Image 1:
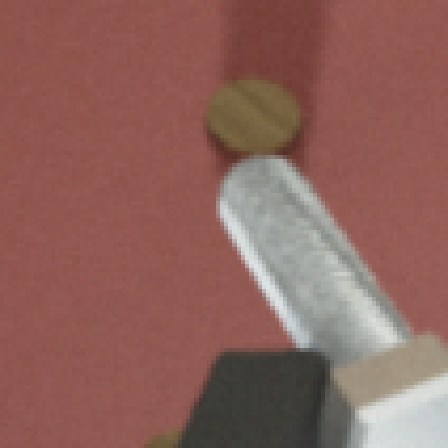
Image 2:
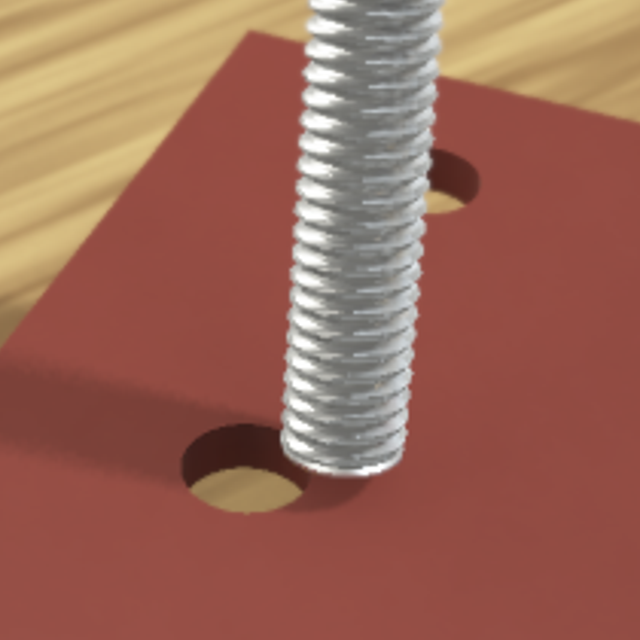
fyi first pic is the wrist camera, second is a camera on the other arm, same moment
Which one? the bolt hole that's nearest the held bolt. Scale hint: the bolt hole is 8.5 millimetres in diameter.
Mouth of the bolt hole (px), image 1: (253, 124)
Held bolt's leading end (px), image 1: (262, 195)
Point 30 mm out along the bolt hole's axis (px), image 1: (251, 273)
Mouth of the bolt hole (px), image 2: (246, 467)
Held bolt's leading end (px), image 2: (342, 451)
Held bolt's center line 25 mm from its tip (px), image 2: (371, 70)
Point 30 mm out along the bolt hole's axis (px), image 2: (259, 62)
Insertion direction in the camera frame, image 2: [-0.02, 0.73, 0.69]
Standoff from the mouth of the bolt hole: 2.0 mm
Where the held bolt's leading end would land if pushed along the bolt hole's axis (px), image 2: (340, 474)
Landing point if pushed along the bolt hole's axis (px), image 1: (262, 187)
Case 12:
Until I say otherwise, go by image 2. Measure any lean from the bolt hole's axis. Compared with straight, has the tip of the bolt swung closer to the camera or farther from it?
closer
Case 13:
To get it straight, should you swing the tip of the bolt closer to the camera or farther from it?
farther
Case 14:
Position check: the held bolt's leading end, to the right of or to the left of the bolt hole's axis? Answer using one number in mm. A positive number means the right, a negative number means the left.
6.0
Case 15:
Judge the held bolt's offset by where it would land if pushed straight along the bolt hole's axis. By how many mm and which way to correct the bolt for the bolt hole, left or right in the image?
6.0 mm left
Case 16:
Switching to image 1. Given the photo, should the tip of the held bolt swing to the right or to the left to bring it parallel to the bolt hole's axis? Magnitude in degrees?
Right, 13.5 deg
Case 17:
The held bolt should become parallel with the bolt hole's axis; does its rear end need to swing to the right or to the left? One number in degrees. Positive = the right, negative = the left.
-13.5
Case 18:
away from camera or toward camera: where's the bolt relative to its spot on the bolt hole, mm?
away from camera, 6.0 mm
